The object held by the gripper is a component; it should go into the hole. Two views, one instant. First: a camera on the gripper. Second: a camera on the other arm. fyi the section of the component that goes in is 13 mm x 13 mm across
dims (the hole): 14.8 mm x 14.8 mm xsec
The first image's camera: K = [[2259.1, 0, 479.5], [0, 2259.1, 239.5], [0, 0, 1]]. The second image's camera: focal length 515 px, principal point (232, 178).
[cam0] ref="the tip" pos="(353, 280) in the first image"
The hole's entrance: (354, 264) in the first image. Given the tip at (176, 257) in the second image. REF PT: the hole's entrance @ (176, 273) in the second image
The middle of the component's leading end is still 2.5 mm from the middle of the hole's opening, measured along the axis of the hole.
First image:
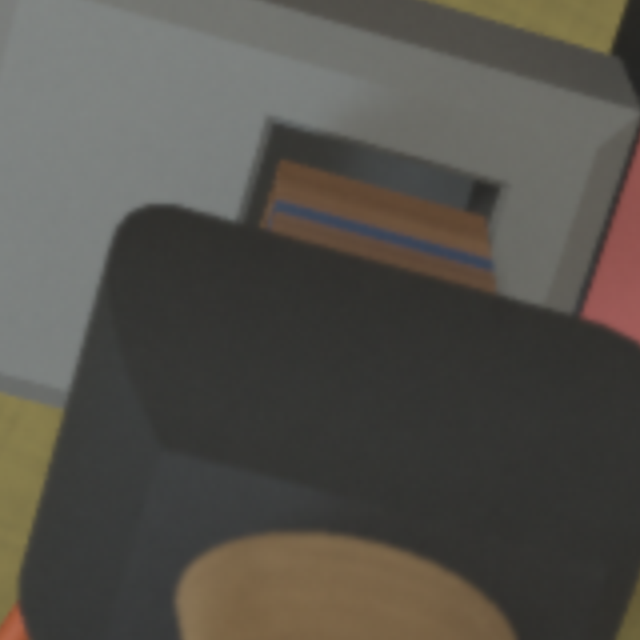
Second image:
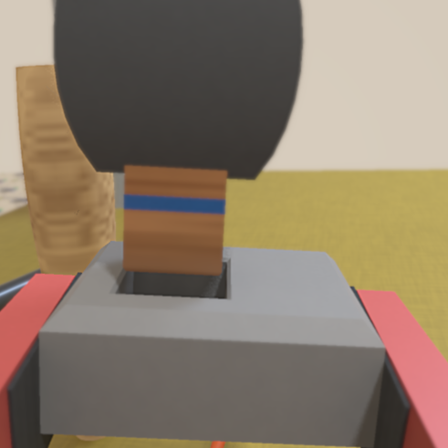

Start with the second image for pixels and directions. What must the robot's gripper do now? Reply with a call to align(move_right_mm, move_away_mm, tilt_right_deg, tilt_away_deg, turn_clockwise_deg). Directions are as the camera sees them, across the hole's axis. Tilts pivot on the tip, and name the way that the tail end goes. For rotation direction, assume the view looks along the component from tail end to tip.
align(0.0, -0.2, 0, 0, 0)

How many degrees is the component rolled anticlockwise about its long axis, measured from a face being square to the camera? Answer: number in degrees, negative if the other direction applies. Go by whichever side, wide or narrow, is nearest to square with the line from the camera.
-4.8

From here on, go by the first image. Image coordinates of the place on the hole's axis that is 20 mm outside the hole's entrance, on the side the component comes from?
(352, 389)

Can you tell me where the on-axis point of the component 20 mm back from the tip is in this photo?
(351, 409)

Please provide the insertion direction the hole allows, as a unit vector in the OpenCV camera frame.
[-0.05, -0.33, 0.94]

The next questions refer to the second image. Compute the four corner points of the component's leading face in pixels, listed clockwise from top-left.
(141, 241), (220, 245), (218, 275), (125, 270)

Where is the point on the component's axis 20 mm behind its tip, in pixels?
(182, 118)

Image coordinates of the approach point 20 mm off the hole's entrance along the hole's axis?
(181, 136)

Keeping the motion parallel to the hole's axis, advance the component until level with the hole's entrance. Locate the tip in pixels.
(176, 273)

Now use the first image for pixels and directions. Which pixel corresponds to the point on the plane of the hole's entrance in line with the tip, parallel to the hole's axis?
(353, 267)
